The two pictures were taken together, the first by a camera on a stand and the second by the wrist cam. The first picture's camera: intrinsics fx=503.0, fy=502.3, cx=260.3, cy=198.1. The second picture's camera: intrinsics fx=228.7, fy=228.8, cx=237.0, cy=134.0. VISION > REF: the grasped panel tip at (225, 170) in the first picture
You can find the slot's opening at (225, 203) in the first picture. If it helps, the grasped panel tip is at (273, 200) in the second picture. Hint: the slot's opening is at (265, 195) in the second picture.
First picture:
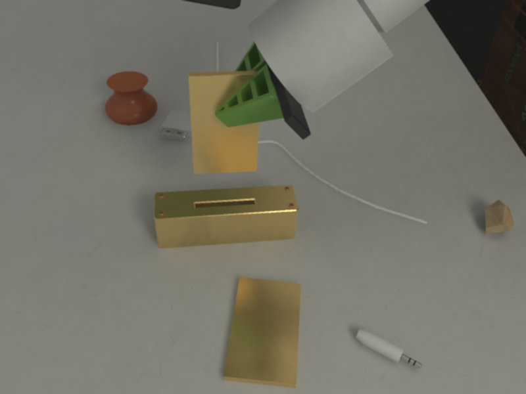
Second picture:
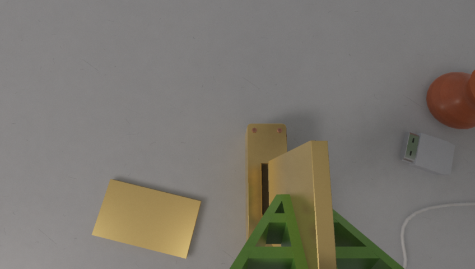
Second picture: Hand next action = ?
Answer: It's lined up and straight, so slide it straight in.

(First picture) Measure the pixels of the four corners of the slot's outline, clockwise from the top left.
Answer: (194, 202), (254, 199), (255, 203), (195, 207)

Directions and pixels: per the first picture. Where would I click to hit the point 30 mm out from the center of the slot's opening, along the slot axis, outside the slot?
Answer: (224, 173)

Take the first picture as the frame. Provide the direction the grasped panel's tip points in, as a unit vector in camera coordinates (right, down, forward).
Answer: [-0.05, 0.73, 0.69]

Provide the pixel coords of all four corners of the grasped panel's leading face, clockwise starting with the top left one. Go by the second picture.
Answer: (268, 161), (276, 161), (278, 241), (270, 241)

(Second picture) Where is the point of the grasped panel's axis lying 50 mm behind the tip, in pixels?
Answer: (294, 213)

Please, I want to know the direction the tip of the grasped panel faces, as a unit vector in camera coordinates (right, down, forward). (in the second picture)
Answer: [-0.01, 0.18, 0.98]

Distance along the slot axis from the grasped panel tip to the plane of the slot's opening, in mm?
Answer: 32.8 mm

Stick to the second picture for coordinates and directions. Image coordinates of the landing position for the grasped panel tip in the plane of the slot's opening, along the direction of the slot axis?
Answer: (265, 196)

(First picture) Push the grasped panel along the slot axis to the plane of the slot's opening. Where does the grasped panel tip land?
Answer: (225, 202)
